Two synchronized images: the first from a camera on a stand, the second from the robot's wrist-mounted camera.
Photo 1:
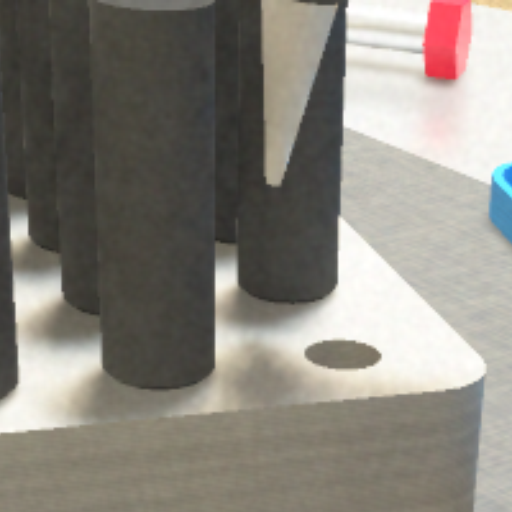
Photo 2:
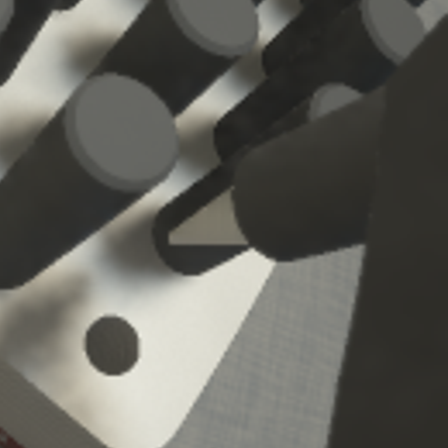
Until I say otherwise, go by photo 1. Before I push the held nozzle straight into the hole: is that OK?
Not yet. Tilt the held nozzle's back end 6.9 deg to the left and 4.6 deg further from the camera, pivoting on its tip. Shift the held nozzle 10.6 mm to the right and 8.3 mm nearer to the camera. Then push it straight in.
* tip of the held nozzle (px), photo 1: (273, 182)
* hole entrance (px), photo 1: (343, 354)
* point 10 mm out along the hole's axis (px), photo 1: (345, 288)
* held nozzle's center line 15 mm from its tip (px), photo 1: (288, 79)
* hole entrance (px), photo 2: (112, 345)
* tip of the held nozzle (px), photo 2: (173, 238)
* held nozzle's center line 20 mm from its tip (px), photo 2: (243, 214)
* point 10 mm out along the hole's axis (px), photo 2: (138, 335)
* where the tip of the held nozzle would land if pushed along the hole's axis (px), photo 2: (115, 273)
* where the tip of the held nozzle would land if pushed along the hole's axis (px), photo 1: (270, 329)

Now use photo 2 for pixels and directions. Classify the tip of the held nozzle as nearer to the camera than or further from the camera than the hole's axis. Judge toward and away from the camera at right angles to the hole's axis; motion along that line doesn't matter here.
further

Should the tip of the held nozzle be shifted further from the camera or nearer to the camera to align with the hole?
nearer
